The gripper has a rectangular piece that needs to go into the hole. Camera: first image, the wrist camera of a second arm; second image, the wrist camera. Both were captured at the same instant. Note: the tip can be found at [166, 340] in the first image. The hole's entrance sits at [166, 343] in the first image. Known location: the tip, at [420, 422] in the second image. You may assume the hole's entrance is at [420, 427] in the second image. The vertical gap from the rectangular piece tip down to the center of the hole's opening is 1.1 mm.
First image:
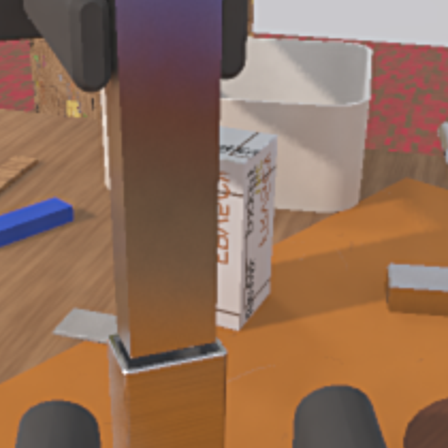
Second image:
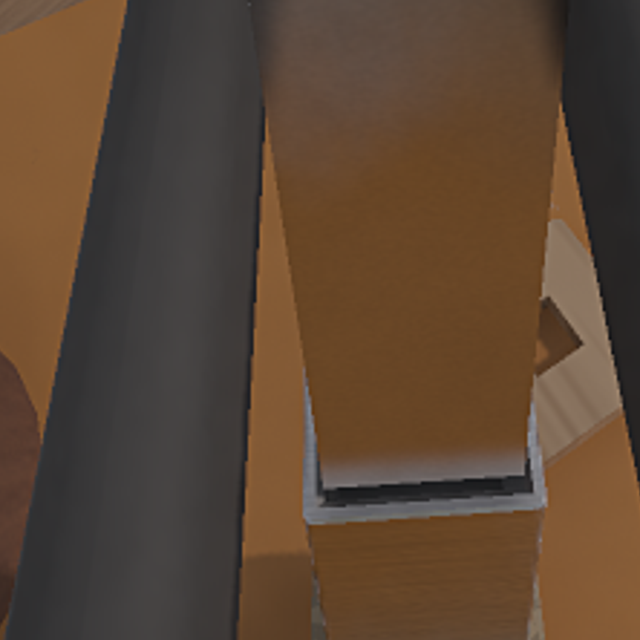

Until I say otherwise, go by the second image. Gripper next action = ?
It's lined up and straight, so guide it straight in.
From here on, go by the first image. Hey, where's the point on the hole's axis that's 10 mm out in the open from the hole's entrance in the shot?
[165, 311]
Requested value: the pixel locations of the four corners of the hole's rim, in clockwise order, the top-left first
[116, 338], [199, 322], [216, 349], [130, 366]
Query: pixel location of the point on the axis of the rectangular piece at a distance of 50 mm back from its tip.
[163, 160]
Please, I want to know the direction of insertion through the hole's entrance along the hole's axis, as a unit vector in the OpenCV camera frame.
[0.00, 0.88, 0.48]
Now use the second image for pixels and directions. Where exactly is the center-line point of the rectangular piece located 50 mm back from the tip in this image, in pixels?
[413, 187]
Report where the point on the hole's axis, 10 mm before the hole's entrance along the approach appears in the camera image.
[419, 388]
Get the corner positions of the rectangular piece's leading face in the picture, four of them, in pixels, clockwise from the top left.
[333, 380], [500, 369], [512, 468], [334, 480]
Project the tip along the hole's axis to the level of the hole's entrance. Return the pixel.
[420, 426]
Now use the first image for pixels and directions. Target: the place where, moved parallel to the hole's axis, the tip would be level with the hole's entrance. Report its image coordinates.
[166, 343]
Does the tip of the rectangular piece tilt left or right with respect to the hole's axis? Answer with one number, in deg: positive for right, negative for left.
0
